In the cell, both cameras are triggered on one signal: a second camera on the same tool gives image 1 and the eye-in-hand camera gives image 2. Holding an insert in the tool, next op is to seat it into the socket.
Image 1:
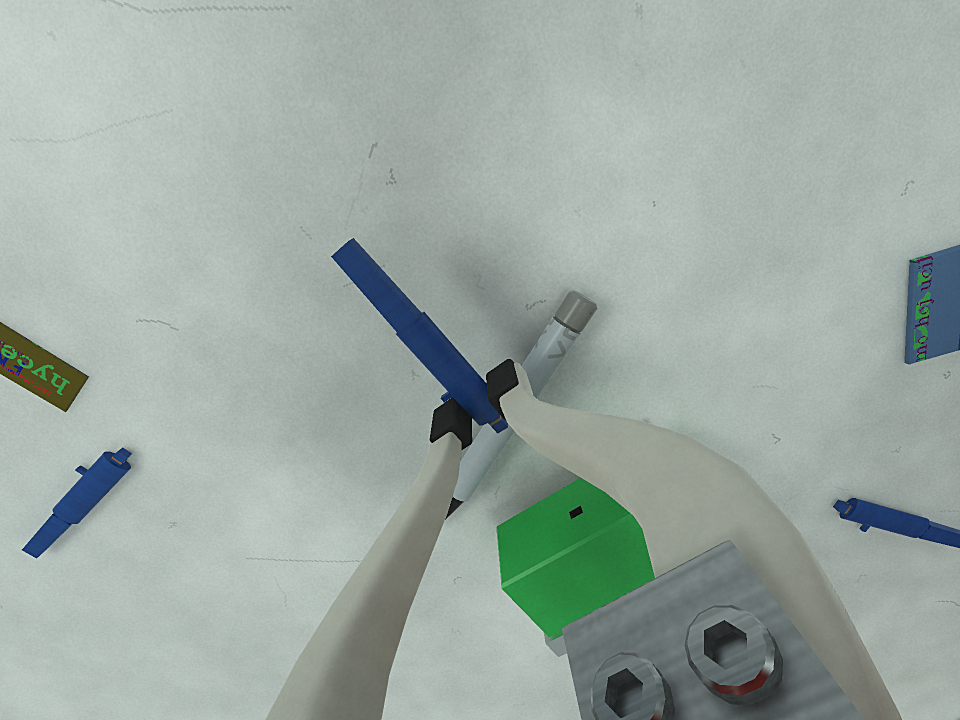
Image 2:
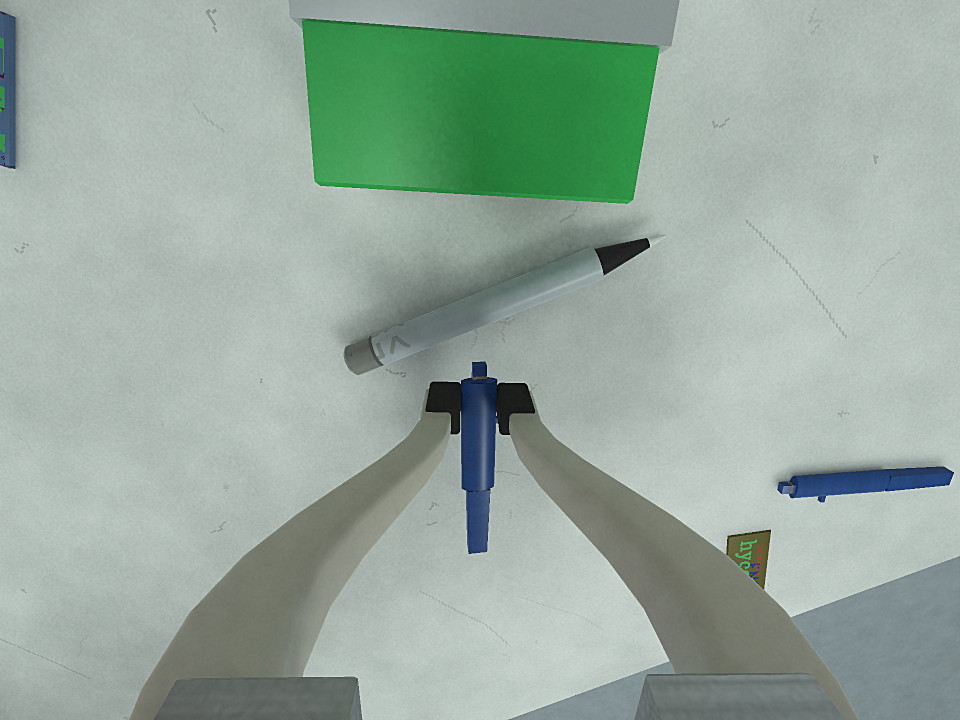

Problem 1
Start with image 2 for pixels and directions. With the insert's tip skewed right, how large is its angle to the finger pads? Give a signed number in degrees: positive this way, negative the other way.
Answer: -1

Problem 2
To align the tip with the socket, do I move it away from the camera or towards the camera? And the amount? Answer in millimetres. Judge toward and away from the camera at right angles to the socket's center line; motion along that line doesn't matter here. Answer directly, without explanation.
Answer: away, 4.0 mm

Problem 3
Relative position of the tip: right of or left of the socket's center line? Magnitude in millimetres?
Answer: right, 0.3 mm

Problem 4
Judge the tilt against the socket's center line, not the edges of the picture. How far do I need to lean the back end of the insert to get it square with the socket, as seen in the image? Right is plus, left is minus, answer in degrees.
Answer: -2°

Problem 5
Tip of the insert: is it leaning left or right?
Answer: Left.

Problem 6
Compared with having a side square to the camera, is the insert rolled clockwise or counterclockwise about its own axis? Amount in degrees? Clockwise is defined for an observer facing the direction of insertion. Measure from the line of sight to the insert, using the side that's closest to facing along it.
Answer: Hard to tell from this view: probably between 17° clockwise and 16° counterclockwise. I'd look again from closer, or from another side.

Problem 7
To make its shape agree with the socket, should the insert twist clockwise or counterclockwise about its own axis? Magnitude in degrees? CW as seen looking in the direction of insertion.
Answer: Can't tell exactly from this view: somewhere between 16° clockwise and 12° counterclockwise. A closer look or another angle would help.

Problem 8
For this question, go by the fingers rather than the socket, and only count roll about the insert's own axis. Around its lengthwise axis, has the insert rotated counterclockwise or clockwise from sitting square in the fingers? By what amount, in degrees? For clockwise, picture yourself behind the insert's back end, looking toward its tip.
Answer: Unclear from this view: somewhere between 15° clockwise and 14° counterclockwise. I'd look again from closer, or from another side.

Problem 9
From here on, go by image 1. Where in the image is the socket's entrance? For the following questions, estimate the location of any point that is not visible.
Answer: [575, 512]

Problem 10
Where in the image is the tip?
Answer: [503, 427]

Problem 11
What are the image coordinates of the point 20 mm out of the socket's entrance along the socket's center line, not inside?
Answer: [541, 469]

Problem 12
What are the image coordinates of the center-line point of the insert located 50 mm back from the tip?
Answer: [378, 287]

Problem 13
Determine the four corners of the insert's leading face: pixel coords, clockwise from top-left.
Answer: [497, 428], [508, 422], [508, 427], [497, 433]

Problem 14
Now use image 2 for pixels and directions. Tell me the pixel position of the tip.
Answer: [479, 363]

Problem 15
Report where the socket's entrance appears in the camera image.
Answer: [488, 194]

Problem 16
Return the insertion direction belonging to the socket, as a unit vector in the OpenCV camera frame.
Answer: [0.06, -0.93, -0.37]

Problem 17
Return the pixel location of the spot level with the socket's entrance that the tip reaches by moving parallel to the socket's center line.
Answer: [489, 195]

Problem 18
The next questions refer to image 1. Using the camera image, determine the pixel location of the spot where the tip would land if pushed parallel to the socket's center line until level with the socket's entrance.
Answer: [578, 521]
